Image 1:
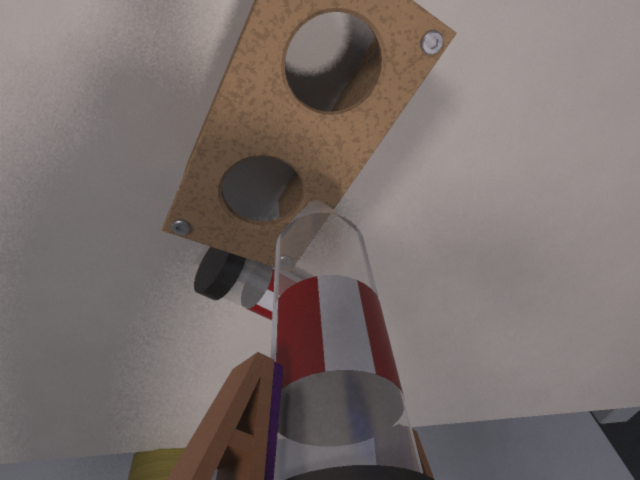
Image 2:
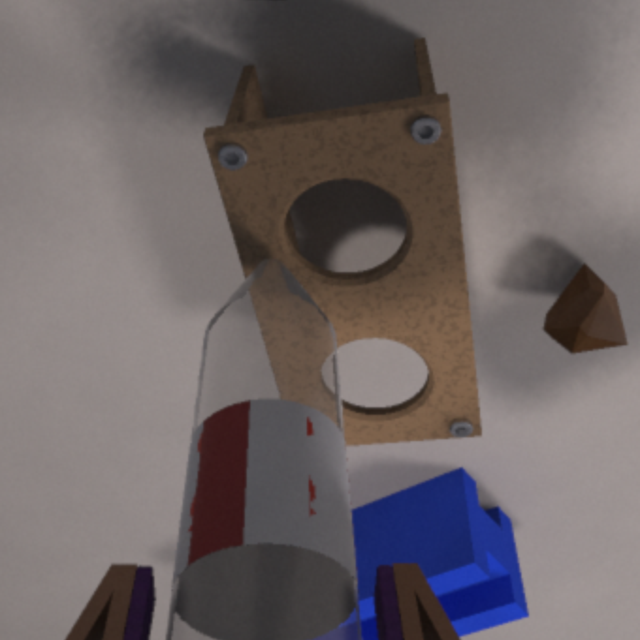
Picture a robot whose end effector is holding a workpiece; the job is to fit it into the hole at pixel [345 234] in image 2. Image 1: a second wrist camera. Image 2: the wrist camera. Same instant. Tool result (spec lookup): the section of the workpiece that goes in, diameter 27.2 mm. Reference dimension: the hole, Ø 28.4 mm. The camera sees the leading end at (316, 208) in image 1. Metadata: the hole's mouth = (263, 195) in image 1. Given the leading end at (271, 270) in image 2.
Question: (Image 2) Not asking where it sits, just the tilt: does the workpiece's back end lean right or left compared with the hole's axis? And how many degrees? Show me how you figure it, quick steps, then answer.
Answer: Leading end at (271, 270)
50 mm back along its center line: (268, 446)
If it were straight, that would be at (243, 445)
The difference has a component of 25.0 px right
At about 5.68 px/mm, that's 25.0 / 5.68 = 4.4 mm
Its back end leans asin(4.4 / 50) = 5° that way, so its leading end points left
So: right, 5°
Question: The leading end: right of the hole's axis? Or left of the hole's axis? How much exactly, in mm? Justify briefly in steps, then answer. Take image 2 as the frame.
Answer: Leading end at (271, 270), hole at (345, 234)
Gap along the axis ≈ 3.6 mm
Pushed straight in, it lands at (273, 260)
Its miss has a component of 69.1 px left
Scale that way ≈ 4.3 px/mm
Offset = 69.1 / 4.3 = 16.1 mm
So: left, 16.1 mm
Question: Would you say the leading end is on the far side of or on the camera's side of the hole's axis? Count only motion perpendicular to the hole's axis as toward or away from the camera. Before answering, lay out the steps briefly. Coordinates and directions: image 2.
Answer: Image 2: leading end at (271, 270), hole at (345, 234)
Image 1: leading end at (316, 208), hole at (263, 195)
Let g be the gap along the axis, d the offset away from image 2's camera, and s the offset to the right in image 2
s ≈ -16.1 mm
In image 2 it looks 8.9 mm out along the axis: 0.58 g + 0.81 d + 0.07 s = 8.9
In image 1 it looks 4.9 mm out along the axis: 0.54 g - 0.63 d - 0.56 s = 4.9
Solving: g = 3.7 mm, d = 9.7 mm
So: far side
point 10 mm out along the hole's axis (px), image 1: (263, 211)
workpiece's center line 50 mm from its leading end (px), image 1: (326, 312)
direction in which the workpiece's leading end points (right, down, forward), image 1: [-0.06, -0.59, 0.80]
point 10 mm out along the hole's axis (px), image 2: (344, 260)
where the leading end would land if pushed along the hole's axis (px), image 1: (315, 202)
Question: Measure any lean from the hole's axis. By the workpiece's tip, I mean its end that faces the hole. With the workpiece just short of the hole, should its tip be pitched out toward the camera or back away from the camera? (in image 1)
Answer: Out toward the camera
